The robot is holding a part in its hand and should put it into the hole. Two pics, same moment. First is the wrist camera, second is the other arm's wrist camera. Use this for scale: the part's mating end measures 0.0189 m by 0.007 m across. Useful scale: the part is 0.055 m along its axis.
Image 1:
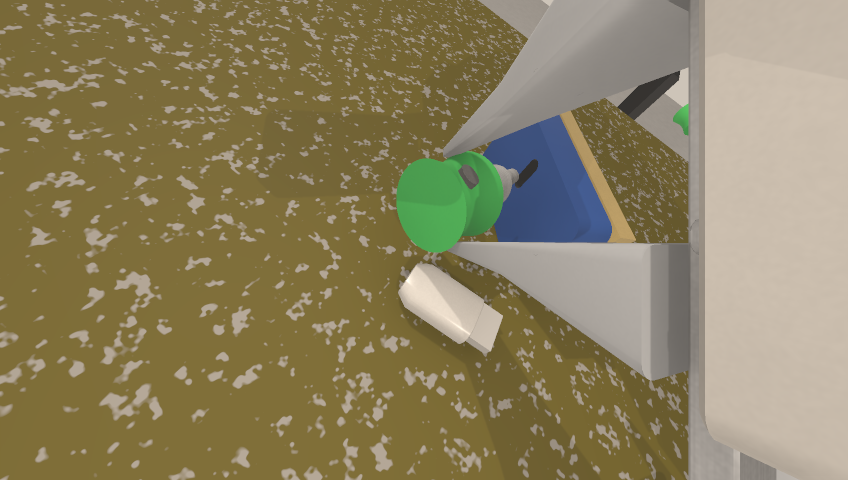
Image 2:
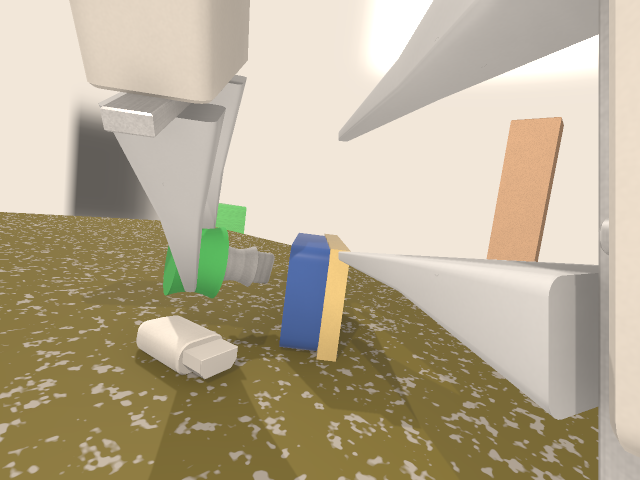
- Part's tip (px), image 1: (504,182)
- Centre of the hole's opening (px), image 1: (525,174)
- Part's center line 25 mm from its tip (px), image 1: (474,192)
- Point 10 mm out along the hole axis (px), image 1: (510,170)
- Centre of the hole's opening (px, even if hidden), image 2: (292,265)
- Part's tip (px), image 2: (269,268)
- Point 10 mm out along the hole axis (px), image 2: (276,263)
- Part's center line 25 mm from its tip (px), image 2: (229,263)
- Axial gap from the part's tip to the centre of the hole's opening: 13.4 mm
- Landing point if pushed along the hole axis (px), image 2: (291,271)
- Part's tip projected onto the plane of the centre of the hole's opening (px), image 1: (526,186)
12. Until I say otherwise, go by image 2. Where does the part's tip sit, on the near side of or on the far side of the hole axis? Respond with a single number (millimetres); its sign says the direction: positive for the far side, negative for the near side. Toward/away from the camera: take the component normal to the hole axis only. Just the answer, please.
-6.0
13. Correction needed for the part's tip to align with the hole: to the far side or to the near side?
Far side
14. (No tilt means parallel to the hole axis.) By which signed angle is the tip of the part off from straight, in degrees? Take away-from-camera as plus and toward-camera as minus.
+31°
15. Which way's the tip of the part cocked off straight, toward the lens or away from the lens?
Away
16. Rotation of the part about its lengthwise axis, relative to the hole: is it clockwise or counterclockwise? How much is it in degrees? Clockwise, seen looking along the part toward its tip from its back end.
5° clockwise
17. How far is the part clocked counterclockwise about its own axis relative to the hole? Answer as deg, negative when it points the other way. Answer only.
-5
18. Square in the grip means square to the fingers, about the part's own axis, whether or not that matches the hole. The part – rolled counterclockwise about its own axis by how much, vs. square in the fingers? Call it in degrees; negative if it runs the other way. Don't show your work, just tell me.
27
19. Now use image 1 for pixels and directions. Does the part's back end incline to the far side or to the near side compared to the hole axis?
Near side
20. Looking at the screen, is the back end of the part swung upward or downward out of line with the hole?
downward
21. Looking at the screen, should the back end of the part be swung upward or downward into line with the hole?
upward
